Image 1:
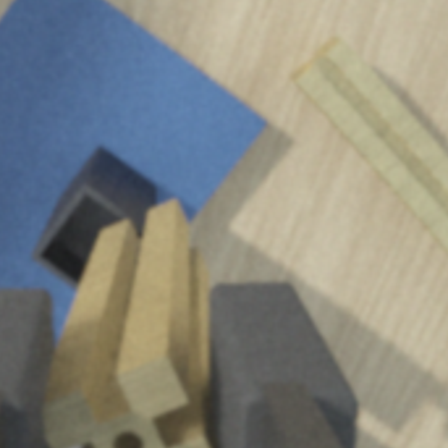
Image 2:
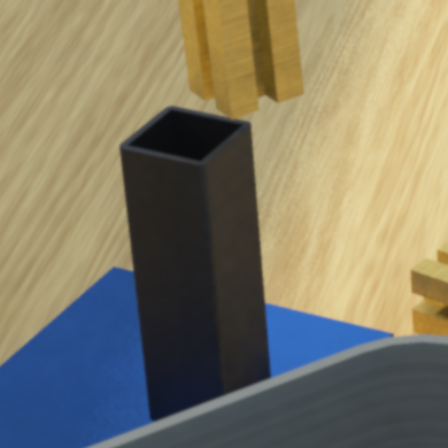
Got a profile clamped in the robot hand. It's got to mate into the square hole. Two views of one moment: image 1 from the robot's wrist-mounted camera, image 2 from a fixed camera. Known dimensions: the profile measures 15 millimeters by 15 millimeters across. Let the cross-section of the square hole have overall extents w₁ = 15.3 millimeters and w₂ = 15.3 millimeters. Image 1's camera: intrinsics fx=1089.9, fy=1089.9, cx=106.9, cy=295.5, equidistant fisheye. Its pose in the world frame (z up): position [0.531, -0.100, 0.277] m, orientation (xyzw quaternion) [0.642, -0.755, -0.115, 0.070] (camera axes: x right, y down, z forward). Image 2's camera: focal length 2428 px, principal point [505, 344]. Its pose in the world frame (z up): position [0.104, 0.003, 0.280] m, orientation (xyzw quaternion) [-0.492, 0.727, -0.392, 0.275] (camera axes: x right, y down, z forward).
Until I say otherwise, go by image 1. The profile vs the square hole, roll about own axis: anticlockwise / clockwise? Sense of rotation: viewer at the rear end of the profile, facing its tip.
Clockwise
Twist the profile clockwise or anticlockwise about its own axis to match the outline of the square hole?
Anticlockwise
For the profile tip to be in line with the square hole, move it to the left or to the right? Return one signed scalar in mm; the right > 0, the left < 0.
-11.6
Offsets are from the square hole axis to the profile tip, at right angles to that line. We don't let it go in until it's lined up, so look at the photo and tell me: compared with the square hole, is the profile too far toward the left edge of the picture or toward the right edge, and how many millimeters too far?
Toward the right edge, 11.6 mm
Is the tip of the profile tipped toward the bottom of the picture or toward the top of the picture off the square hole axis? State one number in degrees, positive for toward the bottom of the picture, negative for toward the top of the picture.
0
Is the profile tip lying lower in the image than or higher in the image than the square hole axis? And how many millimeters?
1.0 mm higher
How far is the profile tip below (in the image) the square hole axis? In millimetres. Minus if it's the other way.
-1.0
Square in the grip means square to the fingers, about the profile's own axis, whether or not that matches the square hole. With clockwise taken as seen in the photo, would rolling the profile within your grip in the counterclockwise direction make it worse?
Yes
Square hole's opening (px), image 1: [94, 248]
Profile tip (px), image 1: [155, 251]
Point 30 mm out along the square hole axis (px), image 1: [84, 288]
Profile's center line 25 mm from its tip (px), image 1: [151, 284]
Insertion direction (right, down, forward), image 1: [0.04, -0.26, 0.96]
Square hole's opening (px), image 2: [185, 134]
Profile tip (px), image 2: [246, 92]
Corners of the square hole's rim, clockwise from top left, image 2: [126, 145], [171, 109], [243, 124], [200, 161]
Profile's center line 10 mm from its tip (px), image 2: [240, 41]
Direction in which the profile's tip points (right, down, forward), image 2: [0.05, 0.84, 0.54]
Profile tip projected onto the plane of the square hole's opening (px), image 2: [249, 125]
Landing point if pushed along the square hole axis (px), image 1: [155, 243]
